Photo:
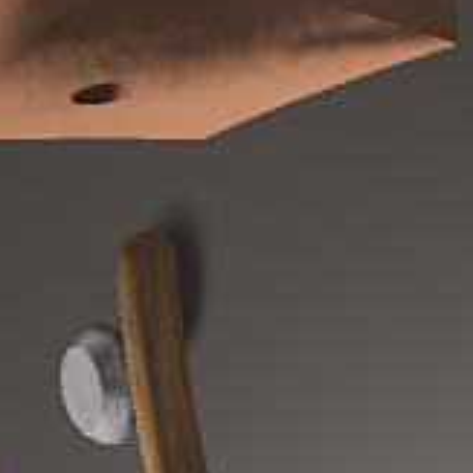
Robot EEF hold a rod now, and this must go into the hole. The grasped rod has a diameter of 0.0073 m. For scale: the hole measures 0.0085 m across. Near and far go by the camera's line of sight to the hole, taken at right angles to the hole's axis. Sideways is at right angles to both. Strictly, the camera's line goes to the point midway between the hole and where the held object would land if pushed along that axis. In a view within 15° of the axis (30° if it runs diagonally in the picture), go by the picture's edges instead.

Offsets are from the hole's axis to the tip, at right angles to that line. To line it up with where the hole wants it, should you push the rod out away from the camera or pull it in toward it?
Push out
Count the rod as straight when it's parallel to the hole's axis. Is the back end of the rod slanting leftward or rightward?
It slants leftward.
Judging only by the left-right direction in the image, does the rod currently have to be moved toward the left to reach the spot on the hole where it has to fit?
Yes
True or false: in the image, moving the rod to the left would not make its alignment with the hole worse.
True
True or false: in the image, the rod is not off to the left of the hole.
True
